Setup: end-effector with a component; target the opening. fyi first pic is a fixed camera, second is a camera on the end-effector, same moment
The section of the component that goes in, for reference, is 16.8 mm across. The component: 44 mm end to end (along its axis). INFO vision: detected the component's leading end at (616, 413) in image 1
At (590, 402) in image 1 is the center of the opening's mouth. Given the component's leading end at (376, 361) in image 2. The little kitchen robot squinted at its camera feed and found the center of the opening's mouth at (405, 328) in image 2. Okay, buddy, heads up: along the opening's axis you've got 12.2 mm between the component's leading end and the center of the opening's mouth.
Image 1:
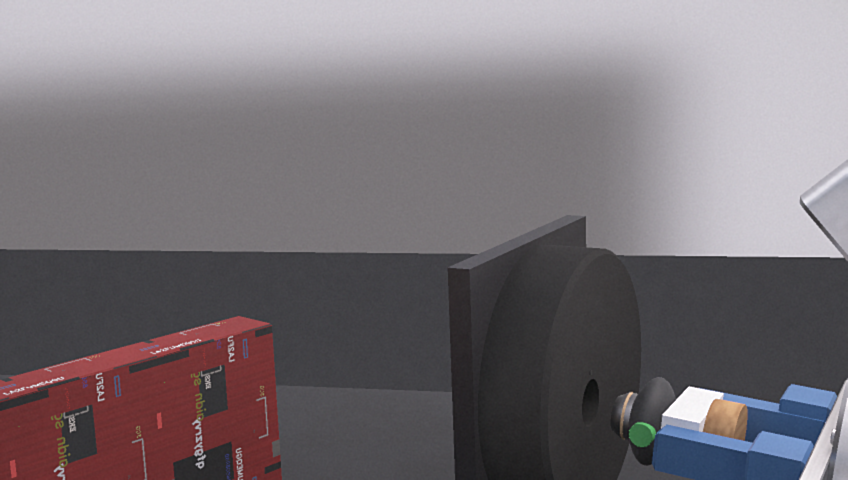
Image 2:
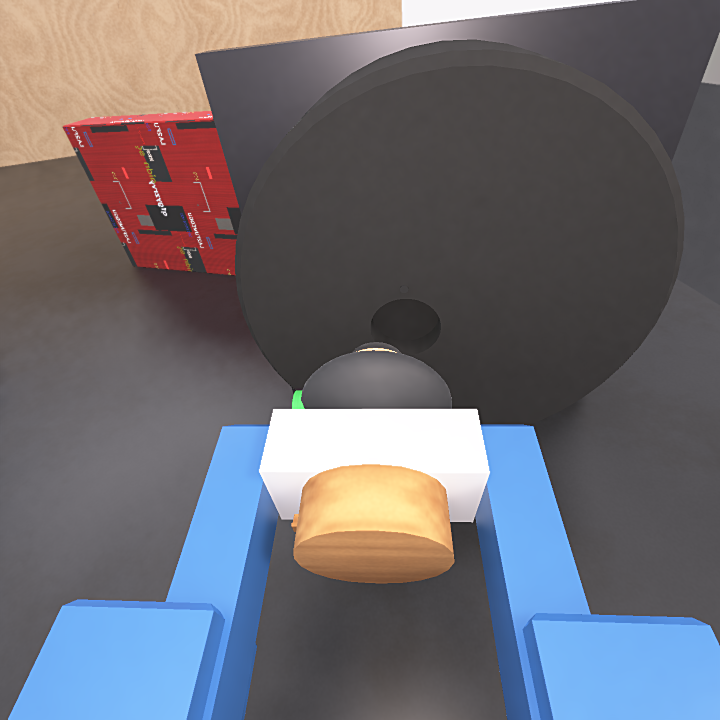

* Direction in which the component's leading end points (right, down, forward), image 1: [-0.89, -0.14, 0.43]
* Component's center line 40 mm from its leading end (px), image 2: (373, 536)
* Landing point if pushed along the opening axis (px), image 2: (379, 330)
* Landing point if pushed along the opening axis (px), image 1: (584, 408)
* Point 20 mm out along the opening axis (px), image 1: (642, 409)
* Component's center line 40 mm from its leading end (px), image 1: (728, 437)
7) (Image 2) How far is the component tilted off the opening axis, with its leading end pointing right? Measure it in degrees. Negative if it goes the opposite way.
-3
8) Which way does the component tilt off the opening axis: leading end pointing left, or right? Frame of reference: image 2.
Left
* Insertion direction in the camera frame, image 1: [-0.87, -0.06, 0.48]
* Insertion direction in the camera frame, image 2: [0.09, -0.66, 0.75]
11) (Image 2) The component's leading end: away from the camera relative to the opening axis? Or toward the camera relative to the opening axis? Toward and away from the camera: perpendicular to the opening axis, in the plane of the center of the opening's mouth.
Away
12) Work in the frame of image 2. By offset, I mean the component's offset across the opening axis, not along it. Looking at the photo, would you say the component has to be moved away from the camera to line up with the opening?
No
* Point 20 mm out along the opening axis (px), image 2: (404, 384)
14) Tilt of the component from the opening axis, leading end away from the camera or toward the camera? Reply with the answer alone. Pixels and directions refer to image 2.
Toward
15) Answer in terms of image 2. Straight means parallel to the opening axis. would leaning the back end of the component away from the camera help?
no
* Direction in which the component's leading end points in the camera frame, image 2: [0.04, -0.72, 0.69]
